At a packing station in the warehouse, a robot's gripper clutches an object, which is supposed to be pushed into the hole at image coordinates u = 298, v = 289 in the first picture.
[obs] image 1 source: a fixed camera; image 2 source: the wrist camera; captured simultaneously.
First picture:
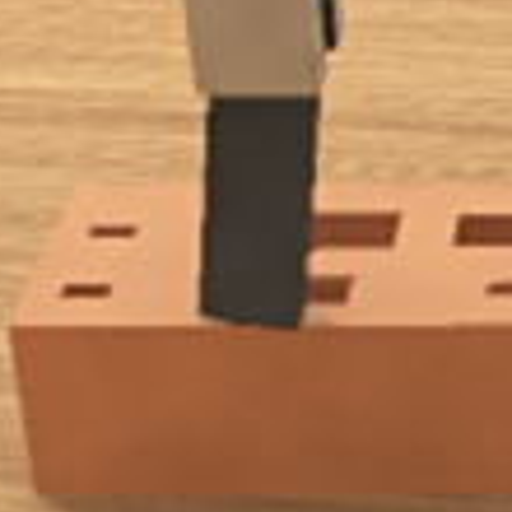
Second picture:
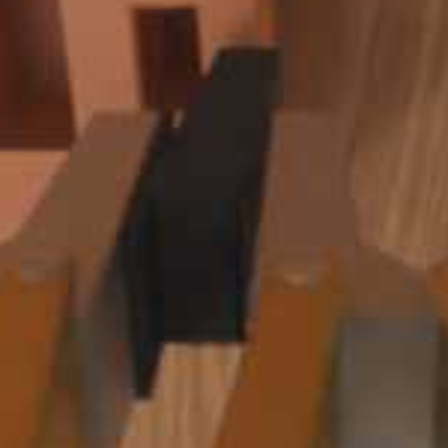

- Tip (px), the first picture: [252, 315]
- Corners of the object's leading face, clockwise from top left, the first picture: [212, 299], [300, 312], [293, 331], [204, 318]
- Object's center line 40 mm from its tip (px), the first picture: [263, 120]
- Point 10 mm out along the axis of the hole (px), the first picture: [293, 243]
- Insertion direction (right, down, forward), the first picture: [0.01, 0.84, 0.54]
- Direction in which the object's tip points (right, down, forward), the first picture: [-0.14, 0.83, 0.54]
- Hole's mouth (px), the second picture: [170, 62]
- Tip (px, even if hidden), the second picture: [251, 100]
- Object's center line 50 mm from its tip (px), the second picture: [222, 192]
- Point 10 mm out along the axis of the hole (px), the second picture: [162, 84]
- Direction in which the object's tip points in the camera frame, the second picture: [0.03, -0.30, 0.95]
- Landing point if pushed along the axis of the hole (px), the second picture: [252, 97]
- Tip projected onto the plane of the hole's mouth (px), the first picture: [253, 322]
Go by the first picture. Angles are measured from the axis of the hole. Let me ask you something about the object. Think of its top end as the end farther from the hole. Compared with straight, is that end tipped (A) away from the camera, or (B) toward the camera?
B
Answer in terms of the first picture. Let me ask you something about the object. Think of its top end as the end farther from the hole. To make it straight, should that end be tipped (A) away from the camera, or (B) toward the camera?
A
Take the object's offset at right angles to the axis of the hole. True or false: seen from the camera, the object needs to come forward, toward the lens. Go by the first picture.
False
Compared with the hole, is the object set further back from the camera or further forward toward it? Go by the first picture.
Further forward
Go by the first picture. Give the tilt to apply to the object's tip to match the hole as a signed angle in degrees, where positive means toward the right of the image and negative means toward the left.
+9°
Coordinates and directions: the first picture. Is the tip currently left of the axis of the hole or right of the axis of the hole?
Left
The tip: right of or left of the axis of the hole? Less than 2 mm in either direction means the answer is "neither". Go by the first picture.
Left
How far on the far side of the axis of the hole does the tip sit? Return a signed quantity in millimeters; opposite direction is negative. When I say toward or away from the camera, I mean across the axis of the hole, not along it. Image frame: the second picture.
2
